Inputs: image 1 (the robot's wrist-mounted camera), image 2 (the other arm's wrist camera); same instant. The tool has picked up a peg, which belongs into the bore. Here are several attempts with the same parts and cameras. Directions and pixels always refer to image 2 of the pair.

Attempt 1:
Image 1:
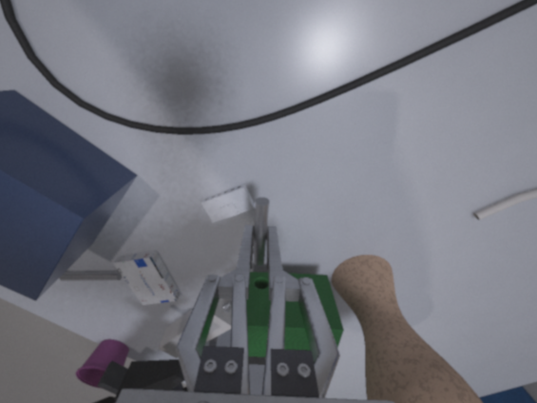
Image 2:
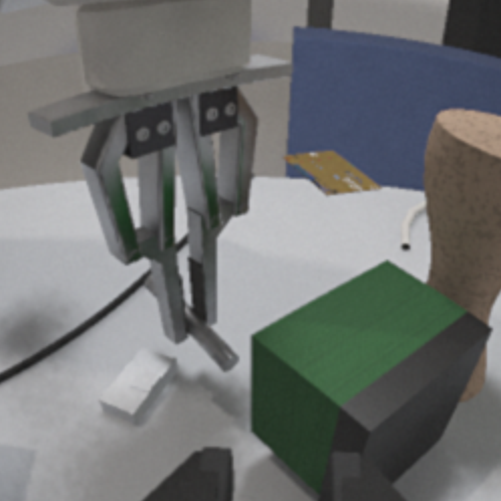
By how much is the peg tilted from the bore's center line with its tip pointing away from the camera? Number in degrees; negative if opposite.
7

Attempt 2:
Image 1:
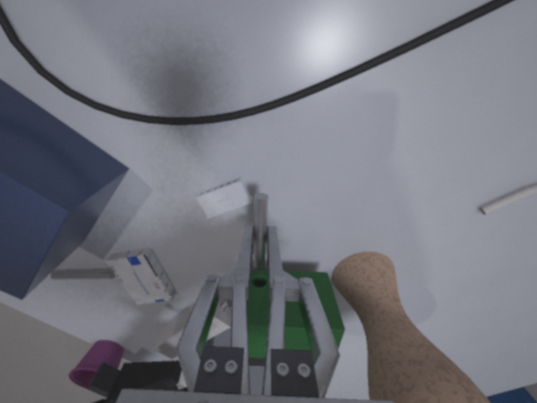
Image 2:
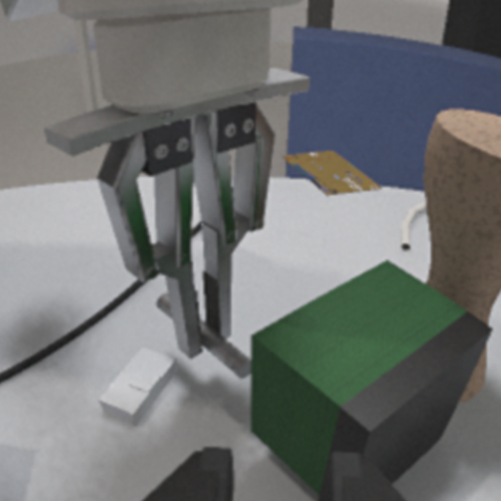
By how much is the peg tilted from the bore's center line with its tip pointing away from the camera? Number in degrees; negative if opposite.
0

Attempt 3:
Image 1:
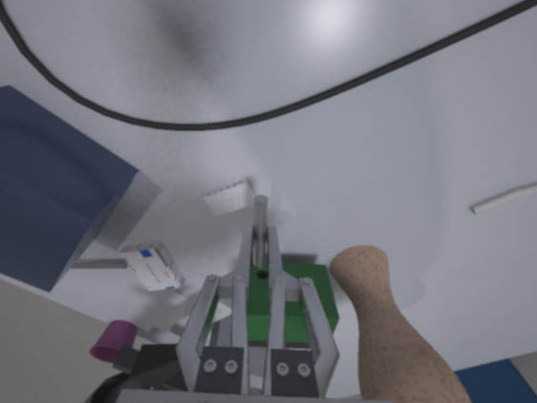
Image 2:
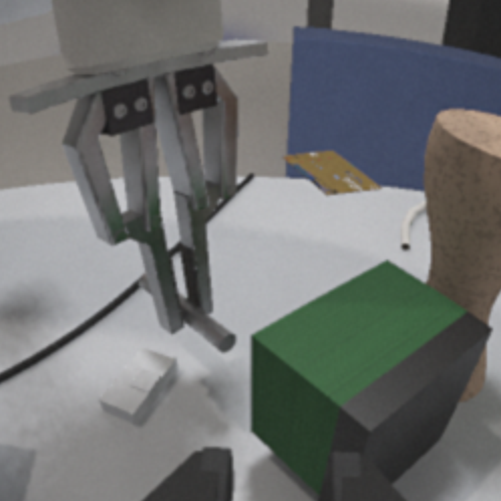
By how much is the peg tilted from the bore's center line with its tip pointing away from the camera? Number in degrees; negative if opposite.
-1

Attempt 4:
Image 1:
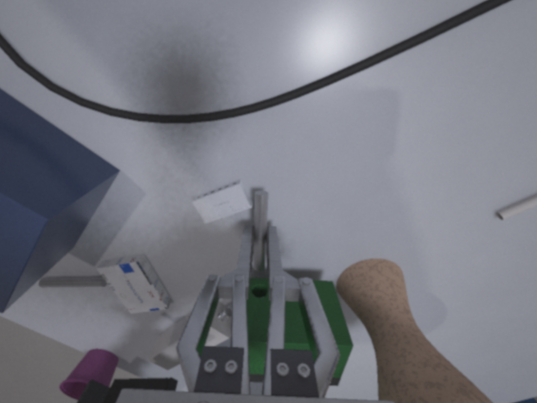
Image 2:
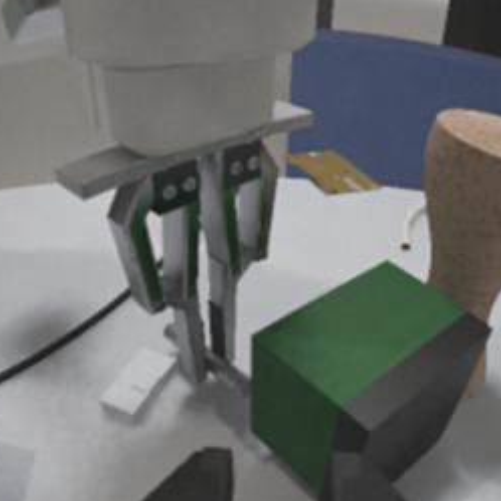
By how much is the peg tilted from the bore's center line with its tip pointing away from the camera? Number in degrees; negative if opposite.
-6
